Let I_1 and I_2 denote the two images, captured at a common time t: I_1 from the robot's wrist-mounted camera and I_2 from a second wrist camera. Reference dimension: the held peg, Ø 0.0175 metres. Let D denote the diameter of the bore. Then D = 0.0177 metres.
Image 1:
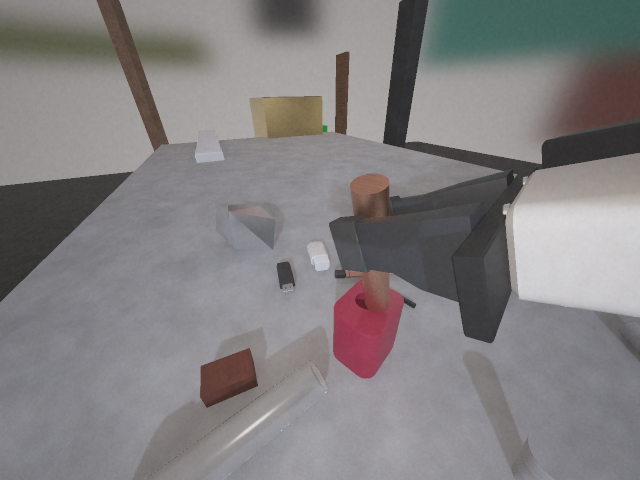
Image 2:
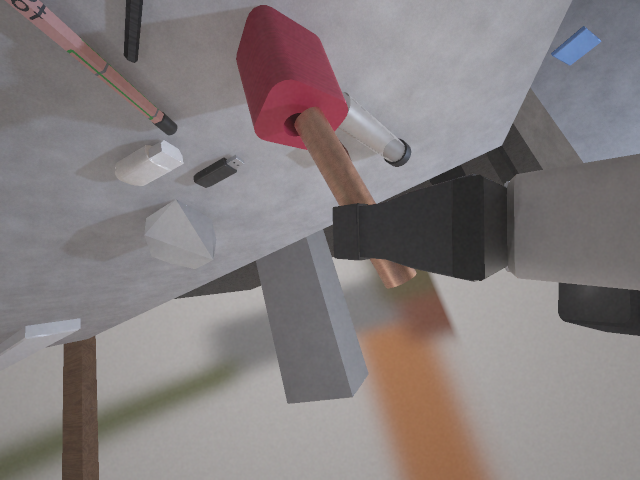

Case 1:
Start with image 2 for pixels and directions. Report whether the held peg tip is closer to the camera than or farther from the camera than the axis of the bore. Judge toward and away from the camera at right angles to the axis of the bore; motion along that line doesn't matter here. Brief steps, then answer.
Image 2: leading end at [308, 119], bore at [298, 125]
Image 1: leading end at [377, 302], bore at [366, 300]
Let g be the gap along the axis, d the offset away from image 2's camera, and s the offset to the right in image 2
s ≈ 6.7 mm
In image 2 it looks -1.1 mm out along the axis: 0.74 g + 0.67 d - 0.02 s = -1.1
In image 1 it looks 7.9 mm across the axis (right is positive): -0.95 d + 0.32 s = 7.9
Solving: g = 4.2 mm, d = -6.1 mm
So: closer
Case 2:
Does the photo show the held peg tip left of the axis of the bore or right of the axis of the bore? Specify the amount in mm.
6.7 mm right
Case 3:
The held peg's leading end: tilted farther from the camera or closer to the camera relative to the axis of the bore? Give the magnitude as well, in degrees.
12° closer
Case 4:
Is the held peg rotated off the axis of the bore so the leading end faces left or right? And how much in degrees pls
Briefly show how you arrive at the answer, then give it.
Leading end at [308, 119]
50 mm back along its center line: [352, 195]
If it were straight, that would be at [335, 196]
The difference has a component of 17.9 px right
At about 1.93 px/mm, that's 17.9 / 1.93 = 9.3 mm
Its rear end leans asin(9.3 / 50) = 11° that way, so its leading end points left
So: 11° left
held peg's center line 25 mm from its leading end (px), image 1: [375, 283]
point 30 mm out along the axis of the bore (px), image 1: [370, 270]
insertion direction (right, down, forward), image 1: [0.02, 0.85, 0.53]
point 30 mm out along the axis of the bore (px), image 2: [311, 167]
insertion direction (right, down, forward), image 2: [-0.28, -0.92, 0.26]
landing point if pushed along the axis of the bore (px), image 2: [306, 113]
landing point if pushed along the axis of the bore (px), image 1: [376, 306]
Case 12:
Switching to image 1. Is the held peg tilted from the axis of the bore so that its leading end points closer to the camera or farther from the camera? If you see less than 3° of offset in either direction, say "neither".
farther
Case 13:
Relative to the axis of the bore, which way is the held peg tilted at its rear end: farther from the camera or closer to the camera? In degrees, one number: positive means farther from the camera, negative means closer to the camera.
-14
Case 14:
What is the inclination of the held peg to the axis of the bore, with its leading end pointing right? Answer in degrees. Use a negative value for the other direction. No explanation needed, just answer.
7
